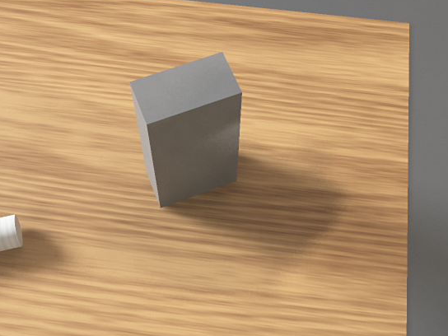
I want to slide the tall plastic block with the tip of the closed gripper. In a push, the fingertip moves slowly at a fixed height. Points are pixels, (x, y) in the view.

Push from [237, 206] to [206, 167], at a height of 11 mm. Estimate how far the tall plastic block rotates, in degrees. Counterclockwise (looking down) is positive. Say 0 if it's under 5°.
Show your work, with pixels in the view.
In the view, it goes mostly up.
The center of mass is at [188, 136]. Projected to the push's height, it's at [190, 169].
The push's line passes right of the center of mass.
Pushing up, right of the center of mass, turns it counterclockwise.
Answer: 28
